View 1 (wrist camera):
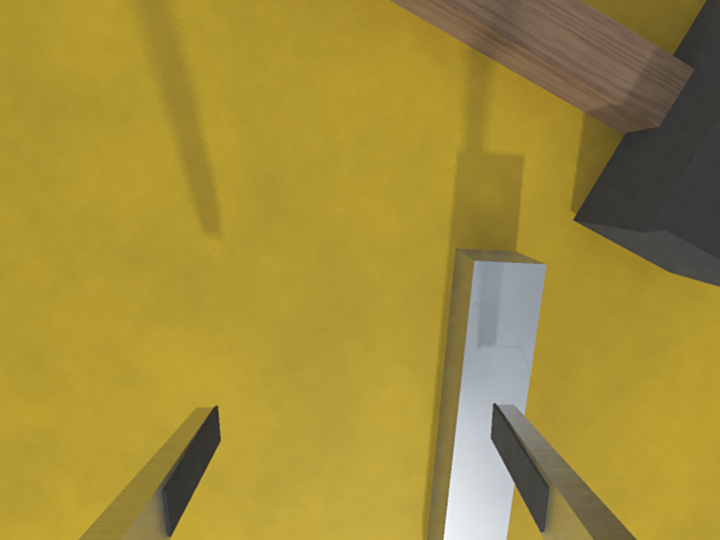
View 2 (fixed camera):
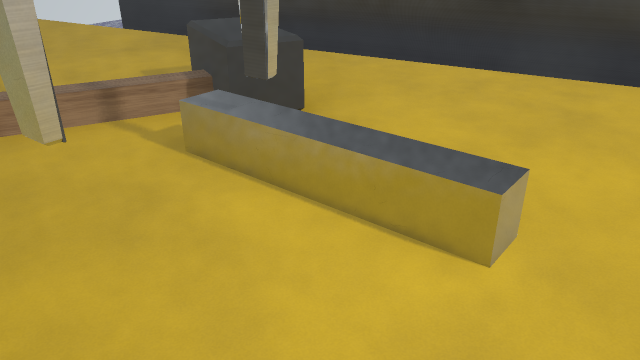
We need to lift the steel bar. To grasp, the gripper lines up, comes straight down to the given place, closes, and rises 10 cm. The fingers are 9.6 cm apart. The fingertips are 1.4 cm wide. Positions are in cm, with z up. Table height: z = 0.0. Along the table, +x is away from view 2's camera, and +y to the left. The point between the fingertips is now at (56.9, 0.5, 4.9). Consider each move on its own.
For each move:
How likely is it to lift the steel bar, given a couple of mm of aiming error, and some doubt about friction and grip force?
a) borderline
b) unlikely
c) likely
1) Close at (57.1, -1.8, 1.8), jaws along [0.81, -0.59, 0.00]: b
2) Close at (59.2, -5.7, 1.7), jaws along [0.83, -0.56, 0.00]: c
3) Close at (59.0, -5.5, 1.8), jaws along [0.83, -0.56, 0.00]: c
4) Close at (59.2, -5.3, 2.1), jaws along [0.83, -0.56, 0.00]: c
